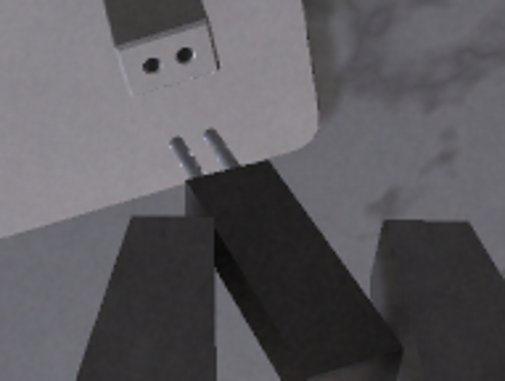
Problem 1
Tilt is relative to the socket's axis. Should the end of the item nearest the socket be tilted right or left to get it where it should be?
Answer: right

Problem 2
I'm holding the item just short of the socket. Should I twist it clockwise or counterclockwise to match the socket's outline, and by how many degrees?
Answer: Counterclockwise, 13 degrees.

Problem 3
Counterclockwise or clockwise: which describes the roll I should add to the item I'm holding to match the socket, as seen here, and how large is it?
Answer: Counterclockwise, 13°.

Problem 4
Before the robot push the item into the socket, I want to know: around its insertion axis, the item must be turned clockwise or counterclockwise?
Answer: Counterclockwise
